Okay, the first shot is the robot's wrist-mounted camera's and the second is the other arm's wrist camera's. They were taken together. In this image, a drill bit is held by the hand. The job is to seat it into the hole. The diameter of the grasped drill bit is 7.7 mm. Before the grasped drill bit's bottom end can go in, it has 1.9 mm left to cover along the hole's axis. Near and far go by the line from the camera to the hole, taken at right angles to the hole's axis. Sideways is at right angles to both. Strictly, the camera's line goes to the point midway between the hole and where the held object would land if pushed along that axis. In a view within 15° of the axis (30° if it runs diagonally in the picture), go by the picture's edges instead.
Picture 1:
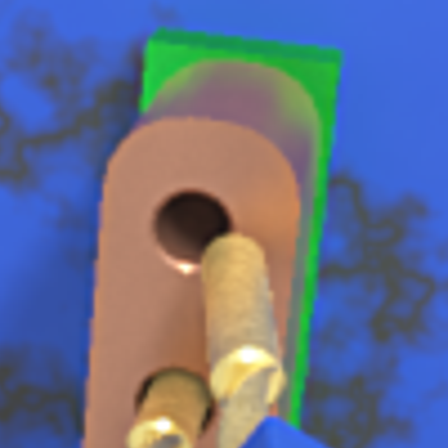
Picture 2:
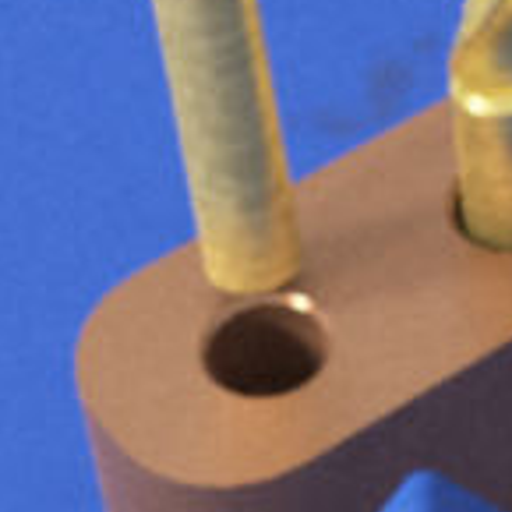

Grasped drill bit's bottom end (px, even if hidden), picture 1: (233, 262)
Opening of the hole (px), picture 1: (192, 230)
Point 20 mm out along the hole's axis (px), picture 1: (167, 280)
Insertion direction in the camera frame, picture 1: [0.10, -0.30, 0.95]
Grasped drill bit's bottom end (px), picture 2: (256, 268)
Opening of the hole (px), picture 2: (266, 345)
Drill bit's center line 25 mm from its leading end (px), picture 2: (207, 10)
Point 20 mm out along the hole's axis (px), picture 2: (237, 172)
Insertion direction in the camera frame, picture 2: [0.04, 0.73, 0.68]
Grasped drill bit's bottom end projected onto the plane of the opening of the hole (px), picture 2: (258, 284)
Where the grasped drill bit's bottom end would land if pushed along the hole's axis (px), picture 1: (235, 257)
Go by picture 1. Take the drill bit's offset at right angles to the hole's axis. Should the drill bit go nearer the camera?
Yes
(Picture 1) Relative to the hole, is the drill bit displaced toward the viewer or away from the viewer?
Away from the viewer
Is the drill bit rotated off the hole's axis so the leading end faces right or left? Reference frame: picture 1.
Left
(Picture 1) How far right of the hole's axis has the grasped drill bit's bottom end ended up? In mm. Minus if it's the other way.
+6.2
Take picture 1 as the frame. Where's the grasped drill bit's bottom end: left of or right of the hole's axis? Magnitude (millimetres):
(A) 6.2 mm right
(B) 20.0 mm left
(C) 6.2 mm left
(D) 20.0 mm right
A
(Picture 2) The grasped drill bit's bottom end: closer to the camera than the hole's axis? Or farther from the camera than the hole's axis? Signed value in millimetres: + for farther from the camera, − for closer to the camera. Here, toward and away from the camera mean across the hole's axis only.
+6.3
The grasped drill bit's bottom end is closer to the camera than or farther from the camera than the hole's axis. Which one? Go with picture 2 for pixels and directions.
Farther
